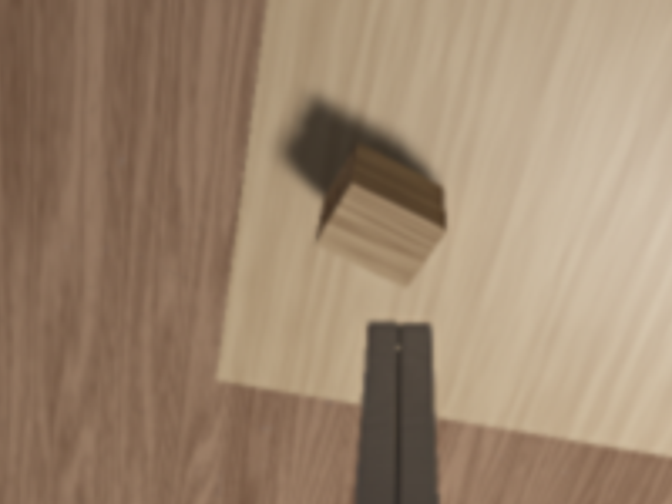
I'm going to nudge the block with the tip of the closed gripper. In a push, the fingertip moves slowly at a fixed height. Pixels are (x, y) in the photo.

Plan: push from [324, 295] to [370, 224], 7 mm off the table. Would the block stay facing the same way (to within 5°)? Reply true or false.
true
